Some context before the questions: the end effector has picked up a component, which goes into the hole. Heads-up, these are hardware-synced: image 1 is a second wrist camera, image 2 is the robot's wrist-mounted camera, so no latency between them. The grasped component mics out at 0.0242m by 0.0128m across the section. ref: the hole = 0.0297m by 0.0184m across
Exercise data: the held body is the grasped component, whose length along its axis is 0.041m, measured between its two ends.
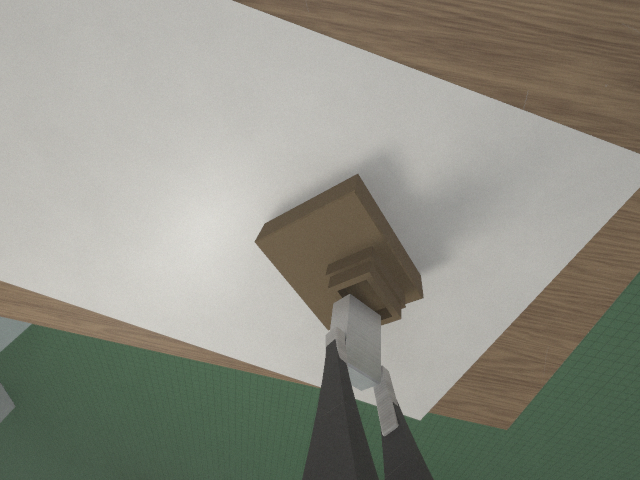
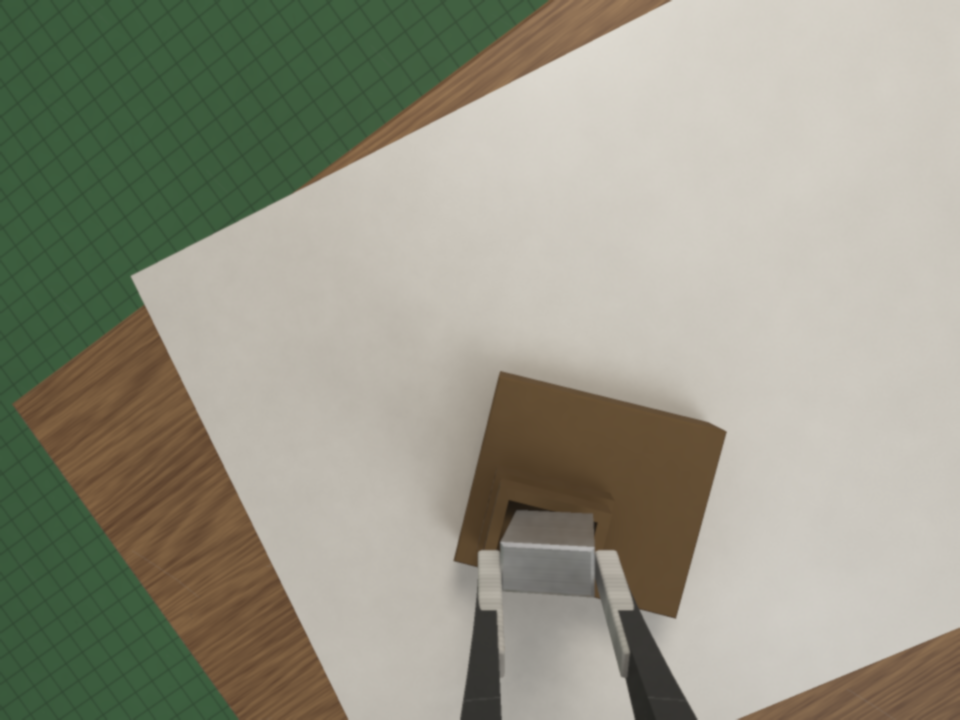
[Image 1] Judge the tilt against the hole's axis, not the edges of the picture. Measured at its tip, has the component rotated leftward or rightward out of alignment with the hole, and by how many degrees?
Leftward, 2°
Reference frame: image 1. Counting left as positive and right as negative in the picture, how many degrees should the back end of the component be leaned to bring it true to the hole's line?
2°
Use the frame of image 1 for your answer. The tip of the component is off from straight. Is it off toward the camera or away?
toward
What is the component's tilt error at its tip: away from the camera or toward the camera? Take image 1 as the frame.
The tip is off by 8° toward the camera.
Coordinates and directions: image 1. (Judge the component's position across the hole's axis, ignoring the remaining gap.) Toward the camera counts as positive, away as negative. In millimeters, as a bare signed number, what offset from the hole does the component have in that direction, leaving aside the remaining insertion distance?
-0.8
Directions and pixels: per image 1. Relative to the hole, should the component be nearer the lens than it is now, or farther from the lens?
Nearer
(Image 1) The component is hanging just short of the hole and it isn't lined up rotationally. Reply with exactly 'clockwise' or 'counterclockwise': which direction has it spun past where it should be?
counterclockwise
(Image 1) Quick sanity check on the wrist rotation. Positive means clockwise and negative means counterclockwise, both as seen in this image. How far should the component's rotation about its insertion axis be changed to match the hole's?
14°
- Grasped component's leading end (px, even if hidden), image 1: (357, 308)
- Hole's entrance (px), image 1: (365, 303)
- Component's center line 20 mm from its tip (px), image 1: (355, 339)
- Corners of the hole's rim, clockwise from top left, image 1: (337, 291), (366, 279), (392, 316), (363, 326)
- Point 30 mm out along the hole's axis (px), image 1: (361, 346)
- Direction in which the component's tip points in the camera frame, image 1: [0.13, -0.65, 0.75]
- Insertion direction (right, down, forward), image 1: [0.16, -0.54, 0.82]
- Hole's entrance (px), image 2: (546, 537)
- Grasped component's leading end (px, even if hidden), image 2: (554, 531)
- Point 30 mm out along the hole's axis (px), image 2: (551, 574)
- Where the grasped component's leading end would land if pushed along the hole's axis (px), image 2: (553, 528)
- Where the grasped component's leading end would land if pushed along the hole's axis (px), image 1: (357, 304)
